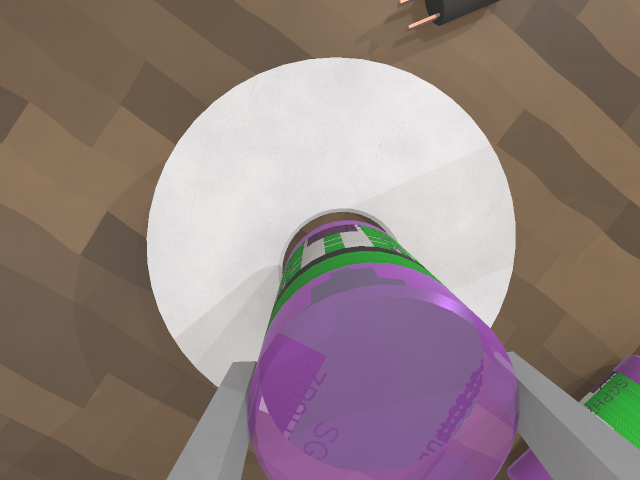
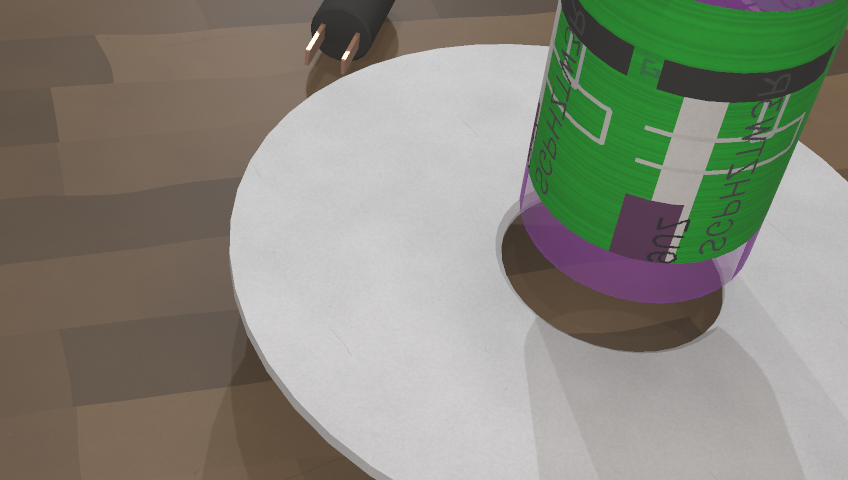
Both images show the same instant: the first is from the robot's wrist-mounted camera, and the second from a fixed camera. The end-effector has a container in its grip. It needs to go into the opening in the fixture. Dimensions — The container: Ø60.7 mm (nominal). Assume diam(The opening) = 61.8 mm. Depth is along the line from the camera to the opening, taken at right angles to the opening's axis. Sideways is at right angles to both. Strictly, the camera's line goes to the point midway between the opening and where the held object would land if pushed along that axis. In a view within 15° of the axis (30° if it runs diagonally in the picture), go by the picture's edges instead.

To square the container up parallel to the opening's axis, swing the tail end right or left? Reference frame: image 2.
Right
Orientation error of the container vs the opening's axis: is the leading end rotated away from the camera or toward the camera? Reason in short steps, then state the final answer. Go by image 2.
Leading end at (634, 218)
50 mm back along its center line: (680, 68)
If it were straight, that would be at (689, 60)
The difference has a component of 9.3 px toward the camera
At about 2.35 px/mm, that's 9.3 / 2.35 = 4.0 mm
Its tail end leans asin(4.0 / 50) = 5° that way, so its leading end points away from the camera
So: Away
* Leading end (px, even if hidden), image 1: (346, 282)
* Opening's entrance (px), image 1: (341, 271)
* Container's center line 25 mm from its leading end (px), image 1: (351, 298)
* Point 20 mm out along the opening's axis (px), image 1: (348, 282)
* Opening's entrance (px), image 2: (614, 260)
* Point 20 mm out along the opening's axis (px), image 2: (633, 206)
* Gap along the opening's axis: 16.7 mm
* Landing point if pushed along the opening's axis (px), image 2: (618, 263)
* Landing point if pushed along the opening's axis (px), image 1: (341, 273)
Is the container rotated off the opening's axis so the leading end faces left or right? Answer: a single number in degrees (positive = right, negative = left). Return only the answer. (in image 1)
4
